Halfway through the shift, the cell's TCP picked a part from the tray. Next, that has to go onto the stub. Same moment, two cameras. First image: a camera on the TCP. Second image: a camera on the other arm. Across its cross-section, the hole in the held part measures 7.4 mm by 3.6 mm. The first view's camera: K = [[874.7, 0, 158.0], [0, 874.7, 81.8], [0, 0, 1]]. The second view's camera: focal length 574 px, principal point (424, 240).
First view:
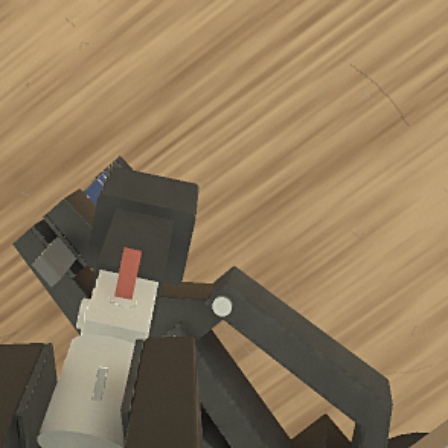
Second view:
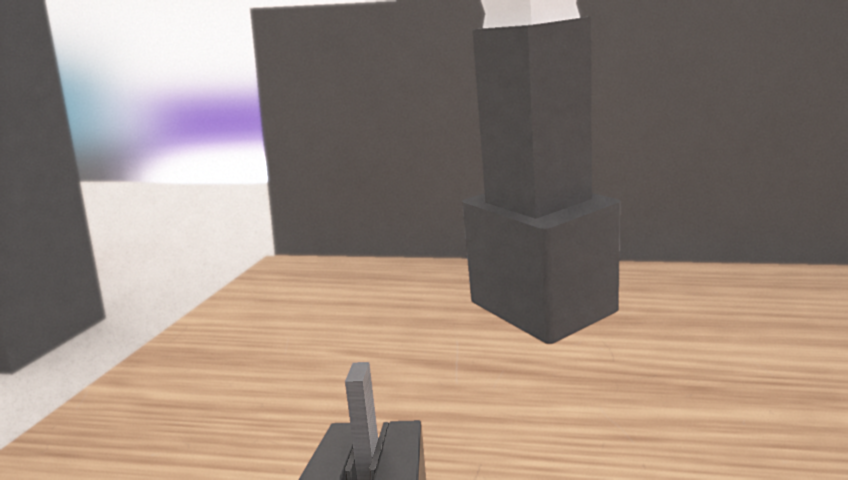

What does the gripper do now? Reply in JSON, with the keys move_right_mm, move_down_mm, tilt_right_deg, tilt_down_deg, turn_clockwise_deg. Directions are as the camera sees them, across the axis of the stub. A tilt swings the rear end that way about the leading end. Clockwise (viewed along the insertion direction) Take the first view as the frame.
{"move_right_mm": -25.4, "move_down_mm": 18.6, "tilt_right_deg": -4, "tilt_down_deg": -6, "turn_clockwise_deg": 36}

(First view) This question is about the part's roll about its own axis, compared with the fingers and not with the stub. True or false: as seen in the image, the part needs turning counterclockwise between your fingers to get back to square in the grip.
True

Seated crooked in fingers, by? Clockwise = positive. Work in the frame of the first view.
+16°
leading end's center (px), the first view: (148, 208)
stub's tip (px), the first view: (46, 271)
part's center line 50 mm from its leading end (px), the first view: (118, 323)
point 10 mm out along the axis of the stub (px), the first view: (33, 286)
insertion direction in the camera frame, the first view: [0.15, -0.11, 0.98]
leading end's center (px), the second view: (541, 306)
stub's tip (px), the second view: (357, 371)
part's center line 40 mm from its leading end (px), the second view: (530, 37)
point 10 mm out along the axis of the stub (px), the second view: (350, 317)
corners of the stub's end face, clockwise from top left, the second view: (352, 362), (369, 361), (362, 380), (344, 381)
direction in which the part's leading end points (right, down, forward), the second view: [0.11, 0.93, 0.36]
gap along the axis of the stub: 11.6 mm
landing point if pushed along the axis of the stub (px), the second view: (543, 373)
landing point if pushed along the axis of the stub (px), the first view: (156, 194)

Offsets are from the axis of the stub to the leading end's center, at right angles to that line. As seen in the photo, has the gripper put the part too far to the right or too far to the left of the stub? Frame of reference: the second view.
It has put it too far to the right.

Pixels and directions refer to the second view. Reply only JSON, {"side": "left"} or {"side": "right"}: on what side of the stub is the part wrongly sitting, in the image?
{"side": "right"}
